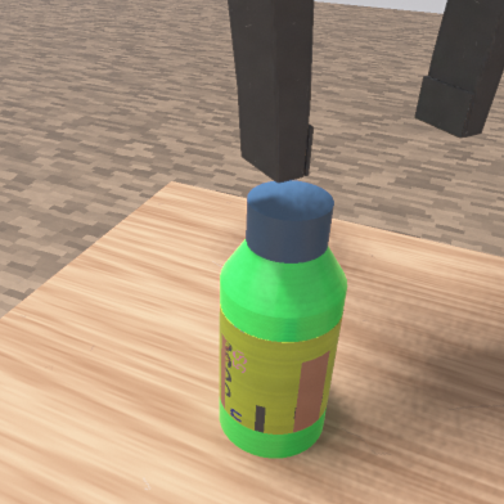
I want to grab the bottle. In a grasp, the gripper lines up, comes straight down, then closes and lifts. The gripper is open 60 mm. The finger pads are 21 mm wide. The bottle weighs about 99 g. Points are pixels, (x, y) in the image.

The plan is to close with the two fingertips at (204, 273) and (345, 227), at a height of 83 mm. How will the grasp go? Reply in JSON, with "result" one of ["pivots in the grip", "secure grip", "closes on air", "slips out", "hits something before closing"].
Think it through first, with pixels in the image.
Way in: clear.
The fingers overlap it by 21 mm from their tips.
Width at the pads: 32 mm
Once gripped, the pads press on it about 30° from head-on.
Weight: about 99 g
Center of mass: (278, 336), 4 mm horizontally from the middle of where it's gripped
The pads can hold that.
Answer: {"result": "secure grip"}
